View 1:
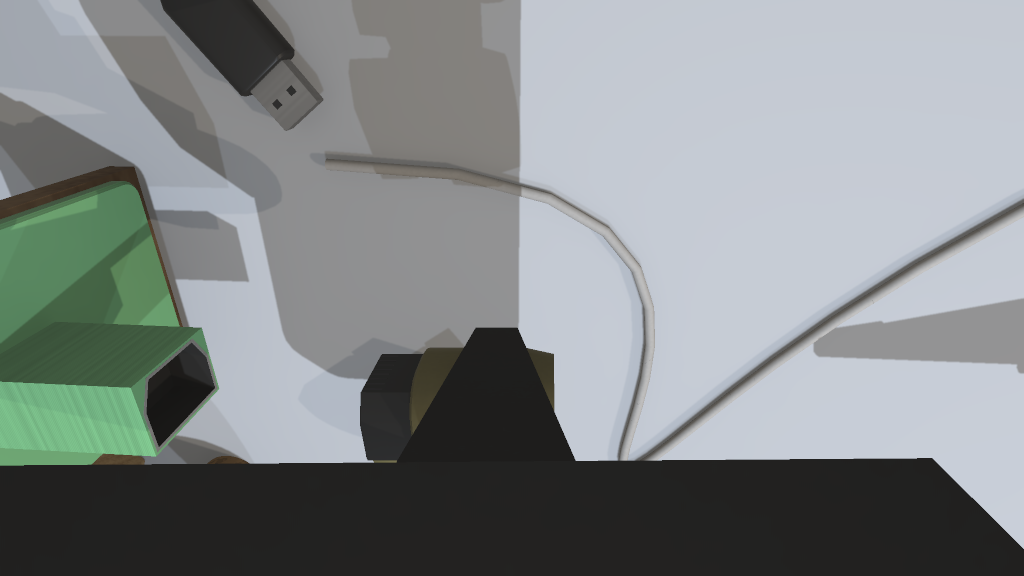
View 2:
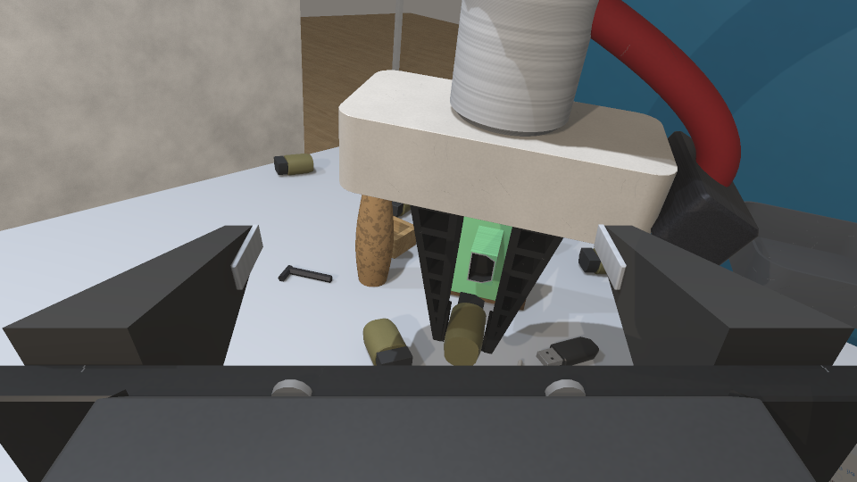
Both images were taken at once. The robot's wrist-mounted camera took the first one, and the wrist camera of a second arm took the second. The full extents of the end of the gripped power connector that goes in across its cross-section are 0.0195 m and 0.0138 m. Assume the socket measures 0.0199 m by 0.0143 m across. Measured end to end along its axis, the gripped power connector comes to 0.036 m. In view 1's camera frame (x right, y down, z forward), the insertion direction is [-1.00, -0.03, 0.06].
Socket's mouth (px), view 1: (180,388)
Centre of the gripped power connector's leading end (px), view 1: (376,400)
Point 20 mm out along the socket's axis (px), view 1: (272,392)
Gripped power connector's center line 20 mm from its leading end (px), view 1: (472,401)
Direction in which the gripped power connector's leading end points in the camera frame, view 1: [-1.00, 0.01, 0.07]
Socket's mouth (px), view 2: (481,268)
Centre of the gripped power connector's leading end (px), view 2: (470,307)
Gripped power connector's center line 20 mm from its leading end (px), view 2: (465,331)
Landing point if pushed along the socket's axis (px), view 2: (481,267)
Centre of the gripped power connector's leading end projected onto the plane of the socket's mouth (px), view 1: (177,391)

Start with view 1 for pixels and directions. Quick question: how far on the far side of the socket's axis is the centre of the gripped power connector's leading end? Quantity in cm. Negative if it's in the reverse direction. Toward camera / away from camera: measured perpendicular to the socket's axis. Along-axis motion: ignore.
-0.07

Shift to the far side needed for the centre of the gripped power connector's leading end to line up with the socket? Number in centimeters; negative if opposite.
0.07

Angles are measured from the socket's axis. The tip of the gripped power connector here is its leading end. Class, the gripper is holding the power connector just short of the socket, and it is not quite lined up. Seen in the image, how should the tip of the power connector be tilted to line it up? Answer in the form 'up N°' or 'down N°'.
up 2°

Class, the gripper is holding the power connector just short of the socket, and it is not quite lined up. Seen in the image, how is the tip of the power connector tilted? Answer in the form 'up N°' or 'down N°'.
down 2°

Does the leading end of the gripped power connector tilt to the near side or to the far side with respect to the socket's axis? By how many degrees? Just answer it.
1° to the far side

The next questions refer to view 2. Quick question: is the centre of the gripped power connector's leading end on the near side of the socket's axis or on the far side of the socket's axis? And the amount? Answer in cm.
0.09 cm to the near side

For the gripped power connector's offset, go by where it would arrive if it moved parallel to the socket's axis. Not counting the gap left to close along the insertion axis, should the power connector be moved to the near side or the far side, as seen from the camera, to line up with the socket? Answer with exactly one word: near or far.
far
